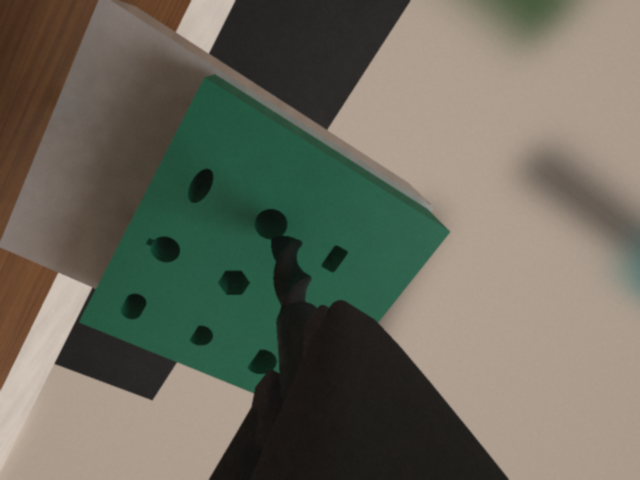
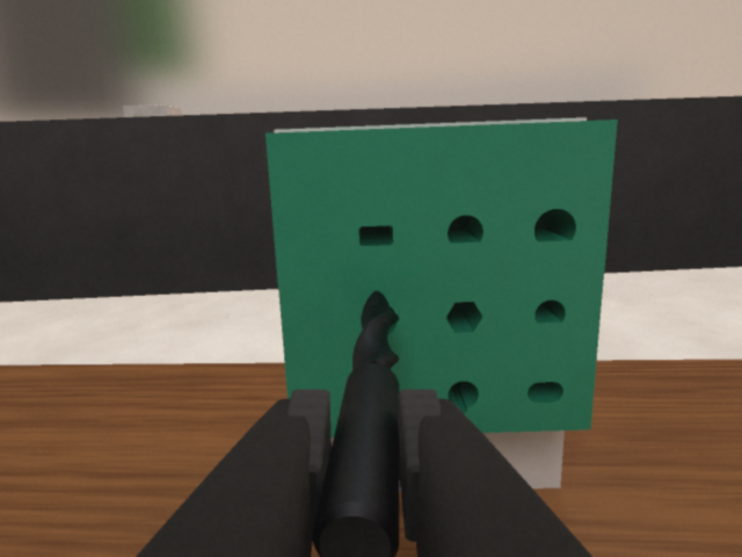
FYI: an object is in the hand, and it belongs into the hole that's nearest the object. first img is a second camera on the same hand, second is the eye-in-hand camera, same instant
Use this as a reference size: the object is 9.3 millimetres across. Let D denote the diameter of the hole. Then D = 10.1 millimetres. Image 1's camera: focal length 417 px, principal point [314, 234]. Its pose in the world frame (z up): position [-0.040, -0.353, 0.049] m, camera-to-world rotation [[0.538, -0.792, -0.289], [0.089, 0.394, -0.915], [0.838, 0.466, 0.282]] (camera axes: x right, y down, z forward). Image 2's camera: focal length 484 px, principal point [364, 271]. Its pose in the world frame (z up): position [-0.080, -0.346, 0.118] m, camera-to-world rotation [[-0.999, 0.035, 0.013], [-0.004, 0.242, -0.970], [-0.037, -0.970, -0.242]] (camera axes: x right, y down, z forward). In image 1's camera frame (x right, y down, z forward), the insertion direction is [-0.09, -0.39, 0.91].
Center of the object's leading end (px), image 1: [286, 242]
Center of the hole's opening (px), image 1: [271, 224]
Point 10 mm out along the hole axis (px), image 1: [270, 237]
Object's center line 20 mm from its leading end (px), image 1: [291, 270]
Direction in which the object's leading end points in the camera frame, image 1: [-0.12, -0.34, 0.93]
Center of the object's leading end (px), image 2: [381, 306]
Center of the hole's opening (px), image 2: [378, 320]
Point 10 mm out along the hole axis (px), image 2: [379, 333]
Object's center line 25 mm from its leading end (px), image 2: [377, 344]
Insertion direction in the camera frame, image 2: [0.00, -0.24, 0.97]
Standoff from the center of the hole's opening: 5.5 mm
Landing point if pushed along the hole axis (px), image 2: [380, 300]
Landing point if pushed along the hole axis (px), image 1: [285, 235]
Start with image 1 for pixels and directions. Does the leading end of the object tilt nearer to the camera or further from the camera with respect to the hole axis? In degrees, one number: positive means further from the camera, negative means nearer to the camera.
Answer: 3
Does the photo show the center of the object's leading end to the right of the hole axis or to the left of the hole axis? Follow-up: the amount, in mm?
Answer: 4.5 mm right
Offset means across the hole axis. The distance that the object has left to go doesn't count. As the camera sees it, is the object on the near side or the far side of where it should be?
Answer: the far side
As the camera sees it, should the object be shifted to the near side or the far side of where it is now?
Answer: the near side
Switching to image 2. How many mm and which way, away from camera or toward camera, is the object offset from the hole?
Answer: 5.7 mm toward the camera.
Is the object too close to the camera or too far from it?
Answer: Too close
